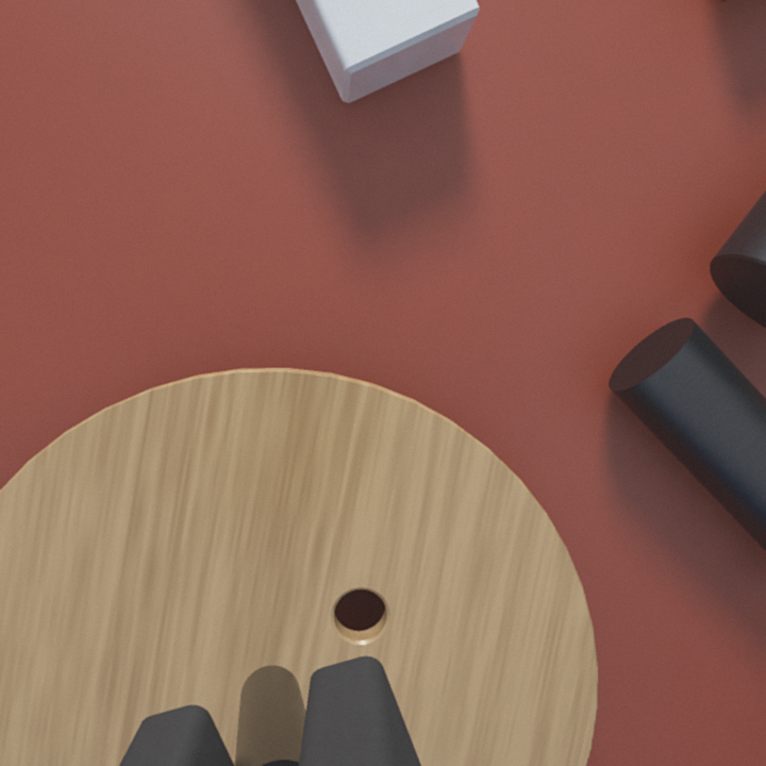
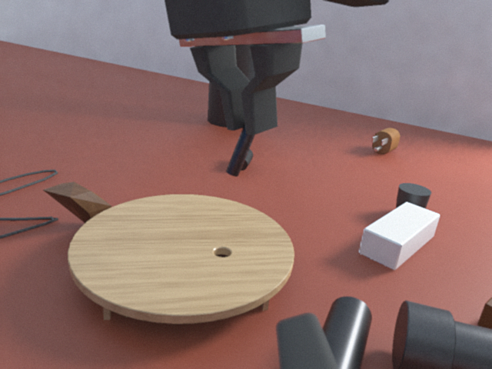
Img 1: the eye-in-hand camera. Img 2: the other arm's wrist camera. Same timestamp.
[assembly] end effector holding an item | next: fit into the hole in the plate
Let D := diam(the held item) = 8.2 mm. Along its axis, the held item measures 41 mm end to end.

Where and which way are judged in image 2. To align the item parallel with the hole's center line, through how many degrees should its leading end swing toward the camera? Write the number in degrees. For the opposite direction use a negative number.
0
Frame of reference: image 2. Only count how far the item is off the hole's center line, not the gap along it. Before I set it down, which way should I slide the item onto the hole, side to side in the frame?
Left
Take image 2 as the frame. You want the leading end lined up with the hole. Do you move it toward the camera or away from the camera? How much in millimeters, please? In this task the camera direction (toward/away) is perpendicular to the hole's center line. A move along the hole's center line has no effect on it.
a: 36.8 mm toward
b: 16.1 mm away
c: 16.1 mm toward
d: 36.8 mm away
c
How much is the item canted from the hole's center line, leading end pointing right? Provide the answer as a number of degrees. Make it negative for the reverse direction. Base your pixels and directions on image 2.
-16
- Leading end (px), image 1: (270, 696)
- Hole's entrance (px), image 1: (360, 616)
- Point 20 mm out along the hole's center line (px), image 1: (365, 662)
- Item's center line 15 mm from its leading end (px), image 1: (273, 726)
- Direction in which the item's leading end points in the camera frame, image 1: [-0.17, 0.18, 0.97]
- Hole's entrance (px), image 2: (222, 251)
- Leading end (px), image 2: (232, 173)
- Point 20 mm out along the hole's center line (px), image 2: (224, 222)
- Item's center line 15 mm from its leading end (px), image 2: (241, 151)
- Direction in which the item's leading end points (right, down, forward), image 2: [-0.37, 0.86, 0.35]
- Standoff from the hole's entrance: 45.2 mm
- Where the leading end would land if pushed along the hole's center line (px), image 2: (226, 238)
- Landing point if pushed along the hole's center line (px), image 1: (288, 581)
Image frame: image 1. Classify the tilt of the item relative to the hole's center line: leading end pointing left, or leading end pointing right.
Left
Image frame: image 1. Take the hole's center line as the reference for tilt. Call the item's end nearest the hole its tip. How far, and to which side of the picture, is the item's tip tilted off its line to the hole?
5° to the left
